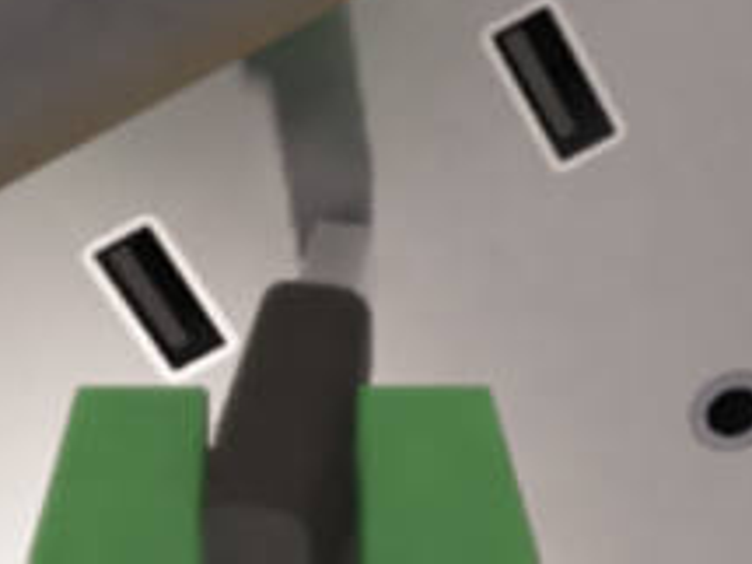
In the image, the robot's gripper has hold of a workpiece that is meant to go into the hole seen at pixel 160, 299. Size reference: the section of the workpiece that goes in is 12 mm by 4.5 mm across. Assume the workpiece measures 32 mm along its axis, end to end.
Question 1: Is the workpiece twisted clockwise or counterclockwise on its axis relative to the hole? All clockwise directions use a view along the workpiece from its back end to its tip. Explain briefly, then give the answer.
Across its tip, its midline runs from (314, 291) to (375, 299)
Matched to the hole, that would run from (318, 305) to (372, 285)
So it's rolled about 28° clockwise
So: Clockwise
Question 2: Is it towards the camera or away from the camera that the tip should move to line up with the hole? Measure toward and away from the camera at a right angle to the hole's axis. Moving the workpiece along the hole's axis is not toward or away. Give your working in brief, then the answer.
Tip at (345, 295), hole at (160, 299)
Gap along the axis ≈ 1.0 mm
Pushed straight in, it lands at (342, 287)
Its miss has a component of 25.0 px away from the camera
Scale that way ≈ 11.69 px/mm
Offset = 25.0 / 11.69 = 2.1 mm
So: Towards
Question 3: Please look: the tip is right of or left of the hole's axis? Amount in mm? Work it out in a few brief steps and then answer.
Tip at (345, 295), hole at (160, 299)
Gap along the axis ≈ 1.0 mm
Pushed straight in, it lands at (342, 287)
Its miss has a component of 181.3 px right
Scale that way ≈ 13.73 px/mm
Offset = 181.3 / 13.73 = 13.2 mm
So: 13.2 mm right
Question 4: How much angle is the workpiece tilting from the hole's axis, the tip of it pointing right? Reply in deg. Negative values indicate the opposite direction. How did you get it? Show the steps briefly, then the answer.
Tip at (345, 295)
20 mm back along its center line: (293, 480)
If it were straight, that would be at (397, 494)
The difference has a component of 99.7 px left
At about 16.21 px/mm, that's 99.7 / 16.21 = 6.2 mm
Its back end leans asin(6.2 / 20) = 18° that way, so its tip points right
So: 18
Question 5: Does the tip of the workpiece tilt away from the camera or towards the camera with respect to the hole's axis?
Away
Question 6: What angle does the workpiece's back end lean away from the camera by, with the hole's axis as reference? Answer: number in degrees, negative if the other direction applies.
-5
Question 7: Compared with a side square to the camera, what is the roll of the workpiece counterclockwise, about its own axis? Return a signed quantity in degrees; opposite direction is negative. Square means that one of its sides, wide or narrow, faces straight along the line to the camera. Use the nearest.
13
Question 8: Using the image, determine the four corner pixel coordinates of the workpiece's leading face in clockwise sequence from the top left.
(315, 218), (377, 225), (374, 371), (313, 363)
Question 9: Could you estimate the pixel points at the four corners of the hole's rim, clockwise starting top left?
(89, 253), (148, 220), (230, 344), (173, 375)
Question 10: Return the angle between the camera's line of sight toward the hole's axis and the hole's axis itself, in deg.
36
